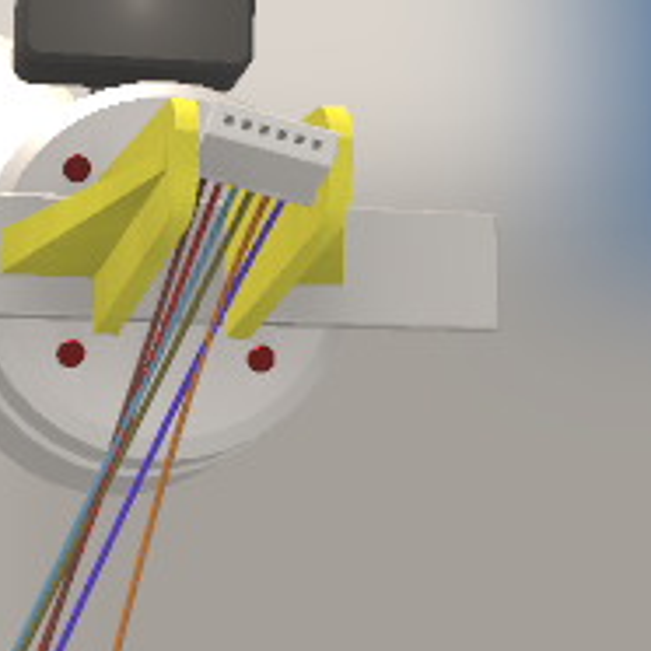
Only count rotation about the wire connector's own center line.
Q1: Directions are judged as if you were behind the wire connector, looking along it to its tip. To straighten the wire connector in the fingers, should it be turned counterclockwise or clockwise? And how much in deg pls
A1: Clockwise, 14.0°
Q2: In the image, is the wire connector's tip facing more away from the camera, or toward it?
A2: Toward
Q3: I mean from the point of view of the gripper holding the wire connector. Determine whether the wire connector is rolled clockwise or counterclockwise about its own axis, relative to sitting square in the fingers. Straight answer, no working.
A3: Counterclockwise
